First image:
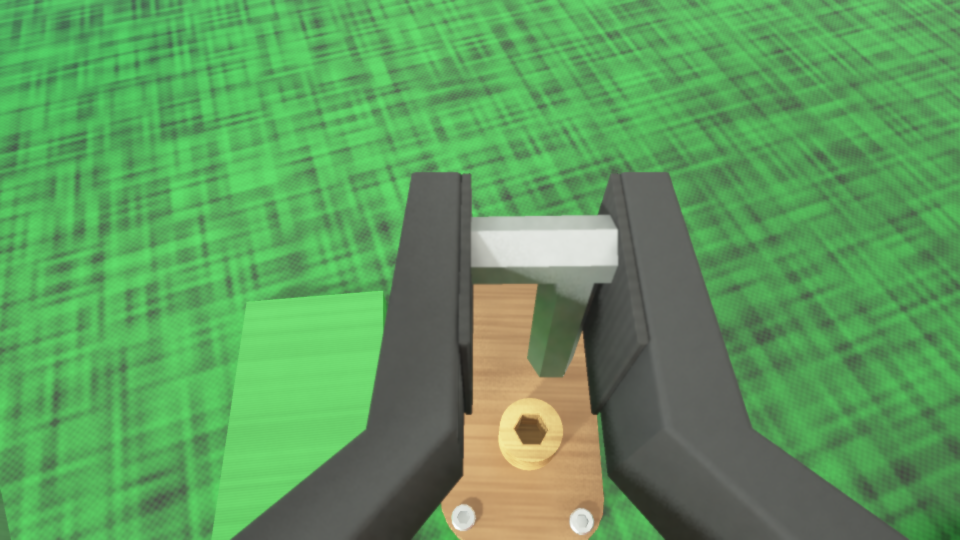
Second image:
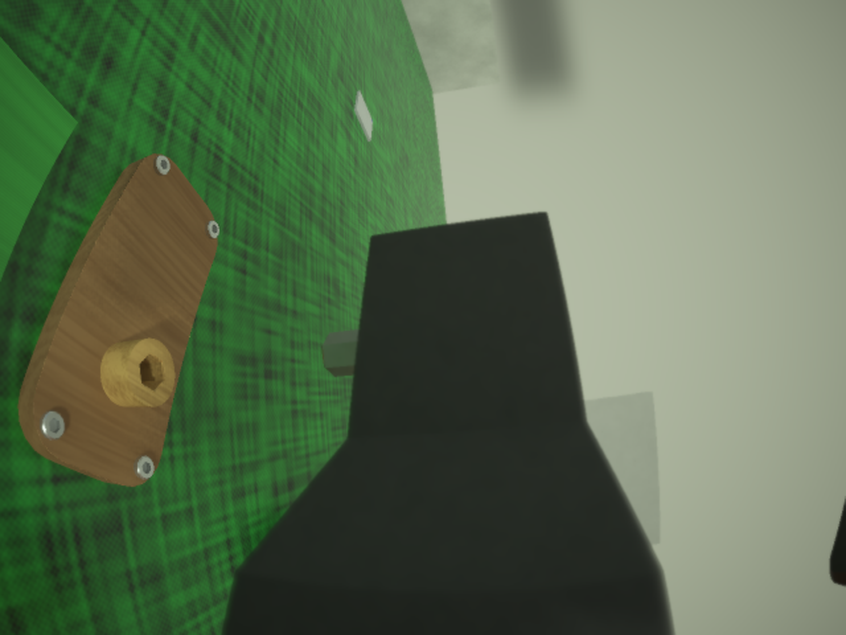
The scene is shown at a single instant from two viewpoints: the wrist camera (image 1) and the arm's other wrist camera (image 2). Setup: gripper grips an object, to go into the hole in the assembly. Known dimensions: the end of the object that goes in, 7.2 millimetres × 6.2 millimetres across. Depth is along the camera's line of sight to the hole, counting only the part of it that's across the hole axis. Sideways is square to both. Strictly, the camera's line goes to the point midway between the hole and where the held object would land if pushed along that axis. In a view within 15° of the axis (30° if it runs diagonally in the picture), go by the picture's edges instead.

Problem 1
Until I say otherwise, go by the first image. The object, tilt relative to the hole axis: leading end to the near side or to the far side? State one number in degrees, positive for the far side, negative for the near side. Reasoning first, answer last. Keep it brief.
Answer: Leading end at (549, 359)
30 mm back along its center line: (574, 257)
If it were straight, that would be at (580, 256)
The difference has a component of 2.6 px to the near side
At about 7.7 px/mm, that's 2.6 / 7.7 = 0.3 mm
Its tail end leans asin(0.3 / 30) = 1° that way, so its leading end points to the far side
Answer: 1
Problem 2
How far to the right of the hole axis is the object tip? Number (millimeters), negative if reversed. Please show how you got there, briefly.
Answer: Leading end at (549, 359), hole at (531, 429)
Gap along the axis ≈ 41.7 mm
Pushed straight in, it lands at (528, 428)
Its miss has a component of 2.7 px left
Scale that way ≈ 4.55 px/mm
Offset = 2.7 / 4.55 = 0.6 mm
Answer: -0.6
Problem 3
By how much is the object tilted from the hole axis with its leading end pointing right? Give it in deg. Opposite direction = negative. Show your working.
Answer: Leading end at (549, 359)
30 mm back along its center line: (574, 257)
If it were straight, that would be at (580, 256)
The difference has a component of 5.7 px left
At about 9.36 px/mm, that's 5.7 / 9.36 = 0.6 mm
Its tail end leans asin(0.6 / 30) = 1° that way, so its leading end points right
Answer: 1
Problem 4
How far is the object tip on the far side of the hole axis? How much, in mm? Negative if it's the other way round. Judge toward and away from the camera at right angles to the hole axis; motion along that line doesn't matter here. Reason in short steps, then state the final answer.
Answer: The first image: leading end at (549, 359), hole at (531, 429)
The second image: leading end at (329, 355), hole at (152, 372)
Let g be the gap along the axis, d the offset away from the first image's camera, and s the offset to the right in the first image
s ≈ -0.6 mm
In the first image it looks 10.9 mm out along the axis: 0.26 g + 0.96 d + 0.01 s = 10.9
In the second image it looks 28.3 mm out along the axis: 0.69 g + 0.53 d + 0.5 s = 28.3
Solving: g = 41.3 mm, d = 0.2 mm
Answer: 0.2
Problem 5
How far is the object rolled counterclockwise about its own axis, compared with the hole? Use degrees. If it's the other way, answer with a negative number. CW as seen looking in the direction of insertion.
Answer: 2
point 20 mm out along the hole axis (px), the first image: (539, 402)
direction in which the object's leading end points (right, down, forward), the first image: [0.02, 0.51, 0.86]
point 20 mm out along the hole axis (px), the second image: (225, 366)
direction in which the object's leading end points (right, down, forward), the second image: [-0.97, 0.12, 0.21]
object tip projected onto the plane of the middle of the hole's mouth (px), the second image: (150, 370)
